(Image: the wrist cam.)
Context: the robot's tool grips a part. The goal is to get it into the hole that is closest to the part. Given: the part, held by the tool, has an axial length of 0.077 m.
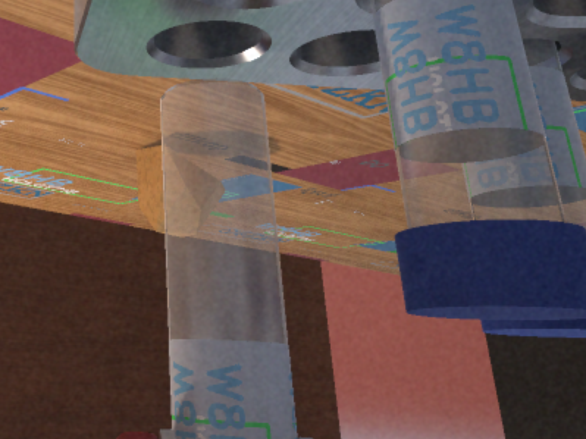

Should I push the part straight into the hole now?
Yes. It's lined up and straight, so push it straight in.
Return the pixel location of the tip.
(210, 94)
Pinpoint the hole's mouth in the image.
(207, 46)
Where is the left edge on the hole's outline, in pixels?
(154, 49)
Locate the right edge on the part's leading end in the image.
(258, 92)
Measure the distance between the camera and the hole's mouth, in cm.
13.2 cm
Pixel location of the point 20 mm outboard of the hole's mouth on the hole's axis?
(215, 161)
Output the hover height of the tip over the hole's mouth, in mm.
8.6 mm
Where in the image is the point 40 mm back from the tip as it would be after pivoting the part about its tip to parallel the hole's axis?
(227, 356)
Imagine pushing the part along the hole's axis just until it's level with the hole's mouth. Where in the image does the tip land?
(207, 46)
